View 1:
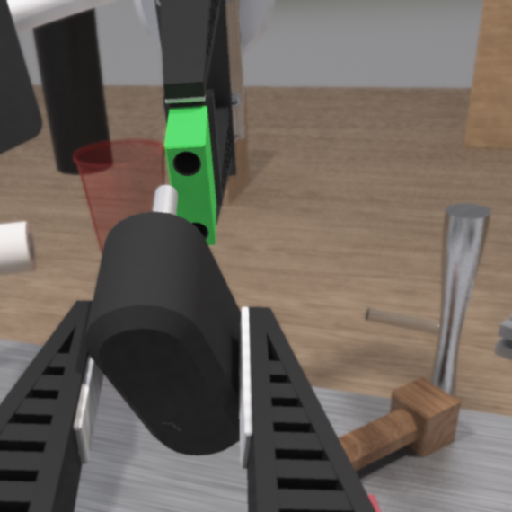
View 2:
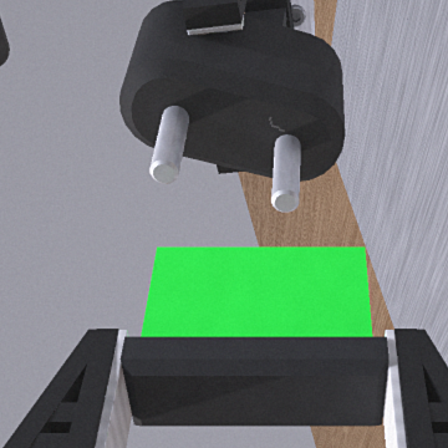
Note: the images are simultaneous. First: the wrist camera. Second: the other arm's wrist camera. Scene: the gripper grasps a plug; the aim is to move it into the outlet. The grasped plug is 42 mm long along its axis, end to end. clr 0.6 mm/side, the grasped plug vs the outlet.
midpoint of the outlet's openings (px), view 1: (191, 199)
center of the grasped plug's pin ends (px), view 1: (185, 230)
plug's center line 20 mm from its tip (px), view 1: (180, 299)
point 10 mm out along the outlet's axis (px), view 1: (189, 226)
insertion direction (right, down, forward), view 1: [0.00, -0.72, 0.70]
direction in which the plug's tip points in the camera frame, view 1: [0.00, -0.73, 0.69]
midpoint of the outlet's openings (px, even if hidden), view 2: (262, 270)
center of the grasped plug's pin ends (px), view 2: (225, 188)
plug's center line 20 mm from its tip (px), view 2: (234, 119)
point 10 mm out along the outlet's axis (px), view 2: (264, 225)
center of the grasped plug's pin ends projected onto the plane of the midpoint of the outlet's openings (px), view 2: (217, 271)
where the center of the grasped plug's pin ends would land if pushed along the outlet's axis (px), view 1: (189, 176)

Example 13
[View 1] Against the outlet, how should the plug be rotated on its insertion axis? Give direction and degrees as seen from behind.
Clockwise 16°

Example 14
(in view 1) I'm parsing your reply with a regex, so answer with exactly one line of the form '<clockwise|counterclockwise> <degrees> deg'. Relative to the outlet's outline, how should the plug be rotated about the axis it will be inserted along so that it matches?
clockwise 16 deg

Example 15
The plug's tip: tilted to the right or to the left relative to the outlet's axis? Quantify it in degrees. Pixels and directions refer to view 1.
0°

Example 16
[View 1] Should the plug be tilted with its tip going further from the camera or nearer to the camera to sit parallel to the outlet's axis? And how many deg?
1° further

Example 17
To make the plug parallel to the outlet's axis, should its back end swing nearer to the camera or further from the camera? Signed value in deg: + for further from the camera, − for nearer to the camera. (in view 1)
-1

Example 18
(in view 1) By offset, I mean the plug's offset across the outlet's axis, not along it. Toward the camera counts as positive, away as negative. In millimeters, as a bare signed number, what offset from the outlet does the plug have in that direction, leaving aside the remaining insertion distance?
6

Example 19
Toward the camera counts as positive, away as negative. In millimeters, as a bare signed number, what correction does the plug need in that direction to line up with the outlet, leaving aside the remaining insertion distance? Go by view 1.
-6

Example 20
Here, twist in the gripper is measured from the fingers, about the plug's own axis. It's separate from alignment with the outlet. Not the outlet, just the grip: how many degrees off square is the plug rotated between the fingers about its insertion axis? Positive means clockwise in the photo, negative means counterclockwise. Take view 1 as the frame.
-23°
